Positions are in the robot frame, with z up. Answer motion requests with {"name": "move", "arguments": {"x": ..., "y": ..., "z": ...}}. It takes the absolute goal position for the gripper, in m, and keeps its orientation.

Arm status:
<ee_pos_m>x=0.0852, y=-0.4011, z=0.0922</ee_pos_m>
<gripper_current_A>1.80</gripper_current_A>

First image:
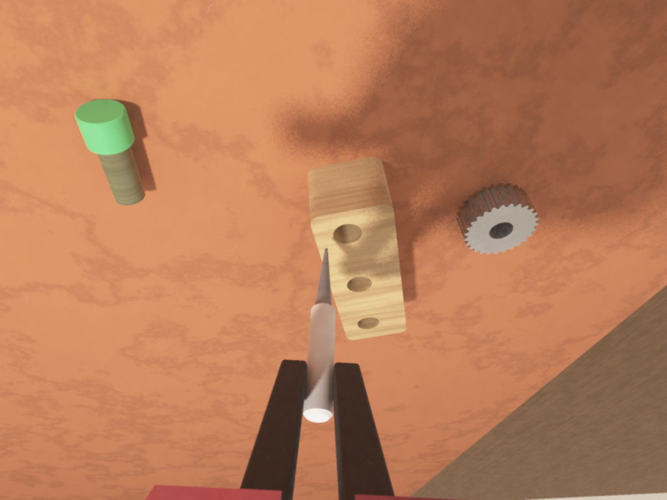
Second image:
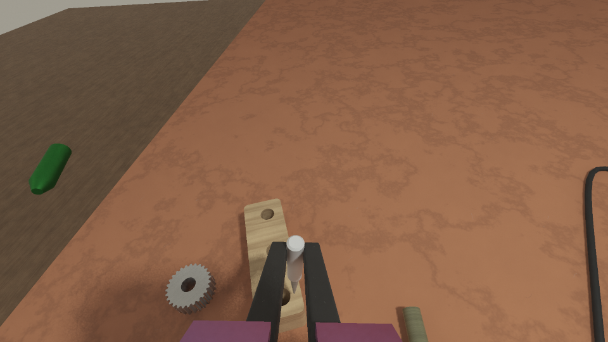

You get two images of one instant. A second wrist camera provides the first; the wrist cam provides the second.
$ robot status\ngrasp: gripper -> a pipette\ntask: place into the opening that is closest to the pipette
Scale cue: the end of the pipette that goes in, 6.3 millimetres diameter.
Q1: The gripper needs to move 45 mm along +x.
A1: {"name": "move", "arguments": {"x": 0.1302, "y": -0.4011, "z": 0.0922}}
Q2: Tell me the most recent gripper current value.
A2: 1.80 A
